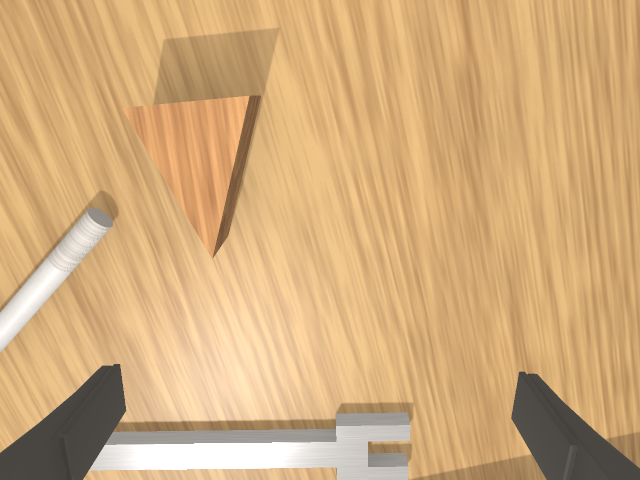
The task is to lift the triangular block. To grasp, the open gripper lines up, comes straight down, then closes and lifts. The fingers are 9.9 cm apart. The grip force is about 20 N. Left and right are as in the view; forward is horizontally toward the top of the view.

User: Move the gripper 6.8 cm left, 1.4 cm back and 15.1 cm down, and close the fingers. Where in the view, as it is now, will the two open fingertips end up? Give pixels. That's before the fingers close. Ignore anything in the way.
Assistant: (118, 247) and (289, 250)

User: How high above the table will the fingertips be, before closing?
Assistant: 1.9 cm

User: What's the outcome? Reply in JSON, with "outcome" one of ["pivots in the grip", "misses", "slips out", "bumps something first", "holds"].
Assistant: {"outcome": "holds"}

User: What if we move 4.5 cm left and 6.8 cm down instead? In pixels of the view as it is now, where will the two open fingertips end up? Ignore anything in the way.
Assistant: (83, 281) and (333, 286)

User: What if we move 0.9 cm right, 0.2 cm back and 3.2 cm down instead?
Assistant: (194, 332) and (503, 337)

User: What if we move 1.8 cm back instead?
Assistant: (132, 445) and (505, 452)

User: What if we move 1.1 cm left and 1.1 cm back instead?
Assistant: (87, 422) and (466, 429)

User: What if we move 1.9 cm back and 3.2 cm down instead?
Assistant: (171, 378) and (469, 384)
